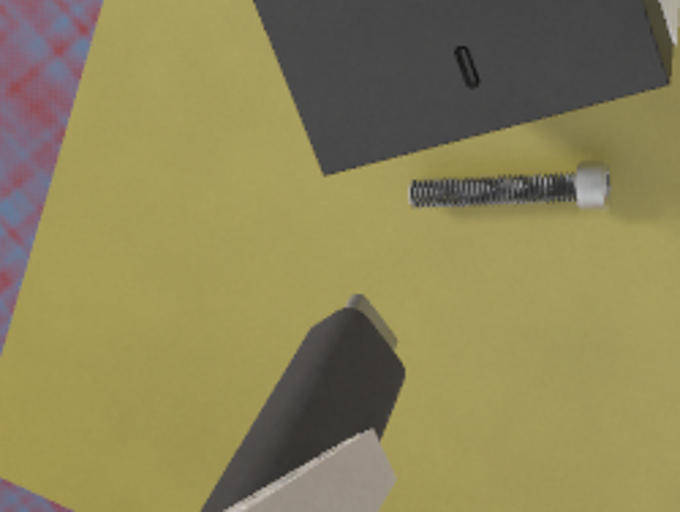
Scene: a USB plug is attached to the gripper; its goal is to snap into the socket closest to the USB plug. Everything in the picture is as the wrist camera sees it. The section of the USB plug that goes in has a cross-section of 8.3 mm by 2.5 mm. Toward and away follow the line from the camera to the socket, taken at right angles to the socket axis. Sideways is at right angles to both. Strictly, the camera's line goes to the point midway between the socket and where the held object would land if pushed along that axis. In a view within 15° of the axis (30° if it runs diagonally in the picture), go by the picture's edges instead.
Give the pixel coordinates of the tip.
(373, 321)
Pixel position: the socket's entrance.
(467, 67)
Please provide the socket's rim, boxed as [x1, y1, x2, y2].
[454, 45, 479, 89]
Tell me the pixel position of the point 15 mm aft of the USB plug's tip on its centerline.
(336, 396)
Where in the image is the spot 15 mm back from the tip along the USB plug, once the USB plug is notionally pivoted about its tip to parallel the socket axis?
(329, 402)
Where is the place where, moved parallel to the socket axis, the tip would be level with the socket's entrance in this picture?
(491, 103)
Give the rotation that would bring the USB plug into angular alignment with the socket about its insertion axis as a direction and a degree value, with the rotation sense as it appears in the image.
clockwise 16.9 deg
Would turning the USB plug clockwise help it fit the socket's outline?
Yes.
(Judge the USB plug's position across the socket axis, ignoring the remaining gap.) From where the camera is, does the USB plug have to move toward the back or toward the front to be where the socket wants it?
front
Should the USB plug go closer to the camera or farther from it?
Closer
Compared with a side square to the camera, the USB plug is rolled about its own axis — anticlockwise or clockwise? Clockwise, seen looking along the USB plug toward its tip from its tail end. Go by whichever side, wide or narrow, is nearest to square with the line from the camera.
clockwise
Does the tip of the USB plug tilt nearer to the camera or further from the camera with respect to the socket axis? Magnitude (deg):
3.9° further
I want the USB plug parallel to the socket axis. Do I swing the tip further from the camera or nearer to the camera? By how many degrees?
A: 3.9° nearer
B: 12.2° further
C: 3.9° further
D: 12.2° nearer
A
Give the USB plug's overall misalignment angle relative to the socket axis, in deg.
4.0
